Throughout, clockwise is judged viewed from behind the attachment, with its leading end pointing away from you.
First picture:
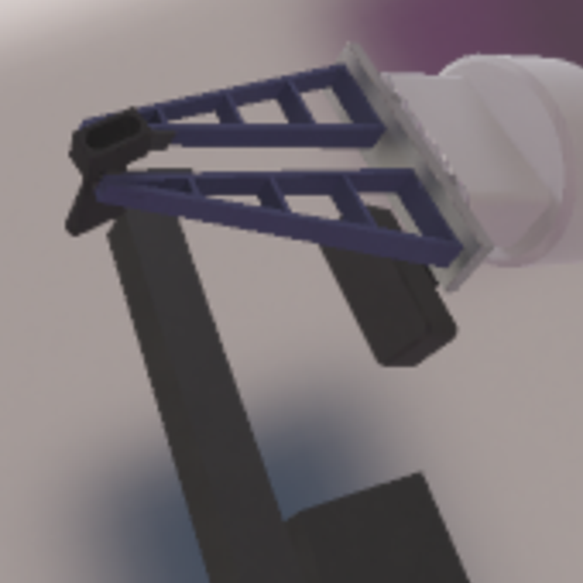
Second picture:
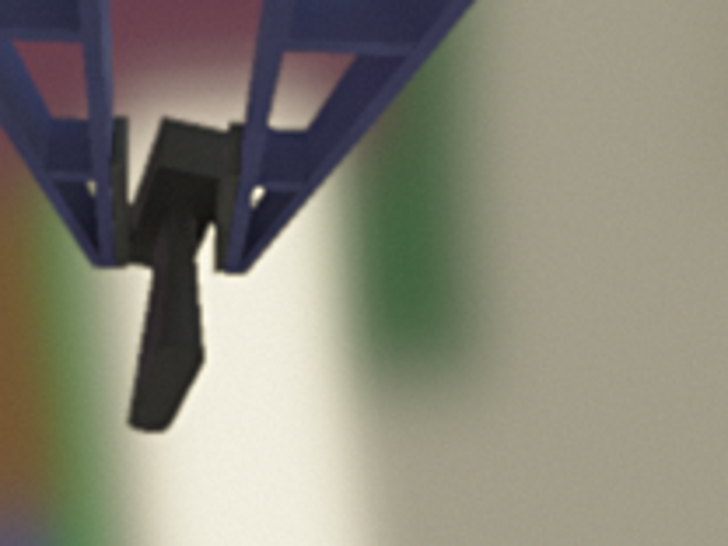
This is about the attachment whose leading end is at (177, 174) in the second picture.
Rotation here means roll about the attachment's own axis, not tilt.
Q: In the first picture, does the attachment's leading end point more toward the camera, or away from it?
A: Toward

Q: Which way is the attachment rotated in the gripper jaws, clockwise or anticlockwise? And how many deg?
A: Clockwise, 13°

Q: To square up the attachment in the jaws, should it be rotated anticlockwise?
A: Yes
